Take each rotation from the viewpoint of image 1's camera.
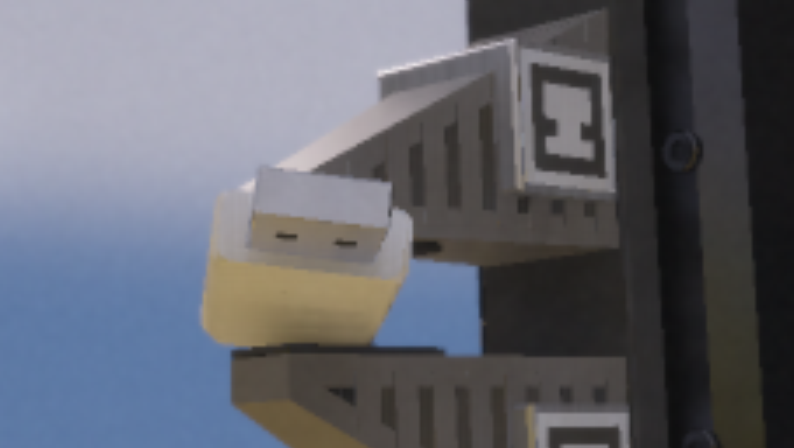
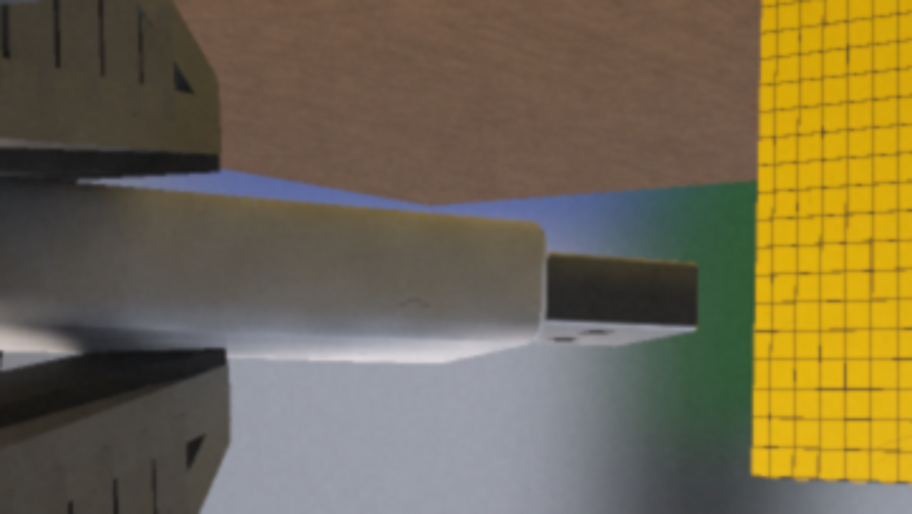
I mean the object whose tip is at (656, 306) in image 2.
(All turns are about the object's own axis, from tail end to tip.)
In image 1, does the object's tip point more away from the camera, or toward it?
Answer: toward

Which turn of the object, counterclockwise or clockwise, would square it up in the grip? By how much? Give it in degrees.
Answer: 9° counterclockwise

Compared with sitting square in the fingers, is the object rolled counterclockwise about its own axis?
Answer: no
